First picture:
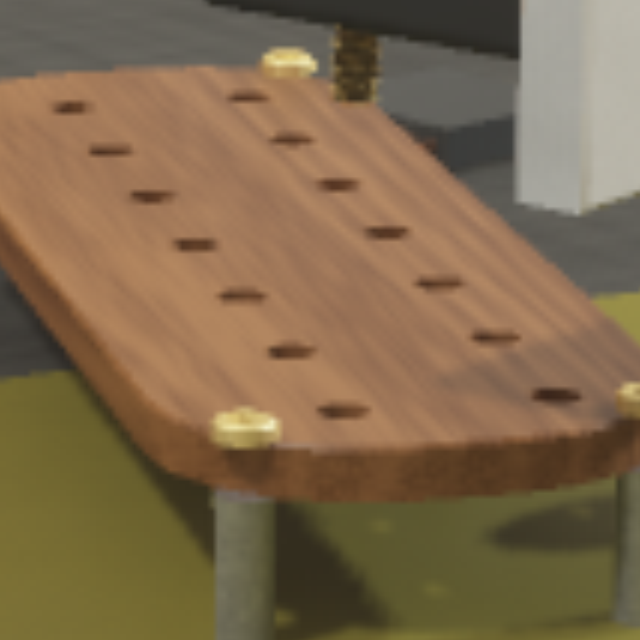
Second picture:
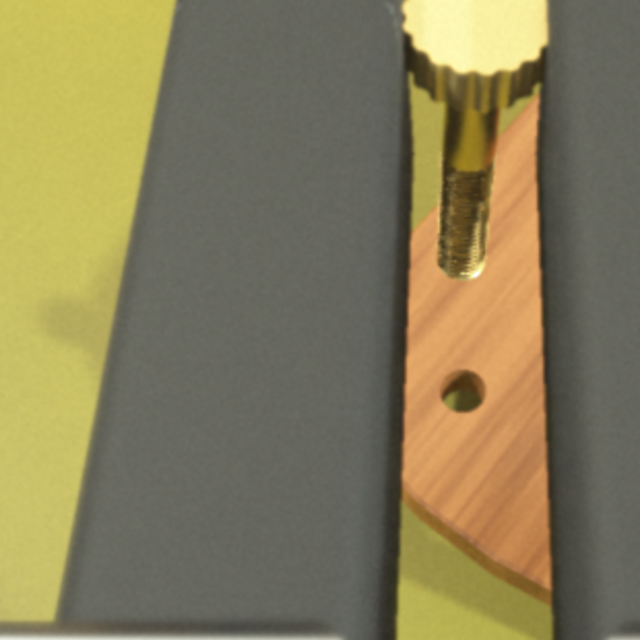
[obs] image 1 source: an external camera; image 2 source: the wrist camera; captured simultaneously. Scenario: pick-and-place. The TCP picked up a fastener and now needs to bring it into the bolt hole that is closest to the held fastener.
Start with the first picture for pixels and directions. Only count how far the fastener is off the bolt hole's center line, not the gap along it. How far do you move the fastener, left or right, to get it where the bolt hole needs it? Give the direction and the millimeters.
1 mm left
